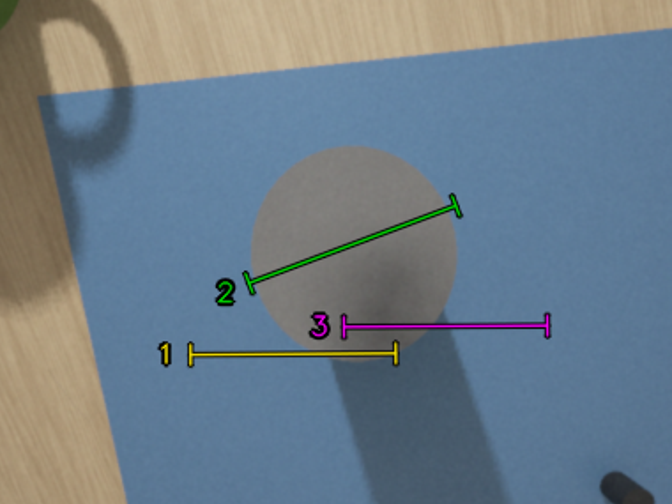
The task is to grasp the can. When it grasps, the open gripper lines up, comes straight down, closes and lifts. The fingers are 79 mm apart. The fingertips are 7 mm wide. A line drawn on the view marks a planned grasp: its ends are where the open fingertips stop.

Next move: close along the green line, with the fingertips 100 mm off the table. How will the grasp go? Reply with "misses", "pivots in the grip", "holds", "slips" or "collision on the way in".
holds
